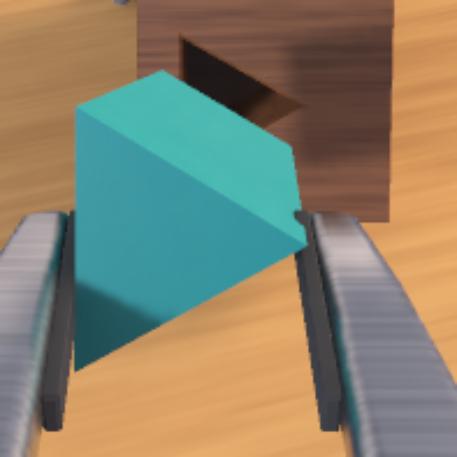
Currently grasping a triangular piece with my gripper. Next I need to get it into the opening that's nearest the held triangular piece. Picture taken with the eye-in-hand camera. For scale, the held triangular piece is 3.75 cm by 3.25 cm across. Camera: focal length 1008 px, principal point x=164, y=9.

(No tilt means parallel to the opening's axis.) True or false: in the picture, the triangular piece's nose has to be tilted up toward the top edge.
True
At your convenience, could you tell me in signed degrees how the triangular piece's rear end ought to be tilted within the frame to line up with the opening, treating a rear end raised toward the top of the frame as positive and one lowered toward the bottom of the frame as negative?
-8°
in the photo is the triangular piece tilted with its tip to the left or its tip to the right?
right
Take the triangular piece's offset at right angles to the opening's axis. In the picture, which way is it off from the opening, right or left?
left
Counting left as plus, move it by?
-5.0 mm
